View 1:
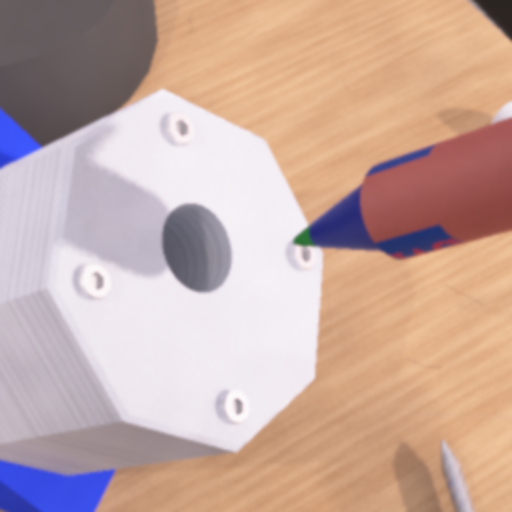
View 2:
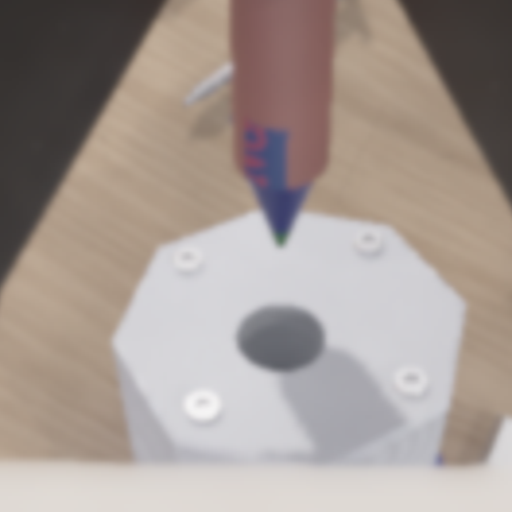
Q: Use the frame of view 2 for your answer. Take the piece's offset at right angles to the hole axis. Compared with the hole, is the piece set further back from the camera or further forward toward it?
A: Further back
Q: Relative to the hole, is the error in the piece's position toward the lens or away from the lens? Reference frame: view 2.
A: Away from the lens
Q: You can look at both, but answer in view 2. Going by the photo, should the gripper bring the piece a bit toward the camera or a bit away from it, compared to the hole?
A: A bit toward the camera, 4.6 mm.
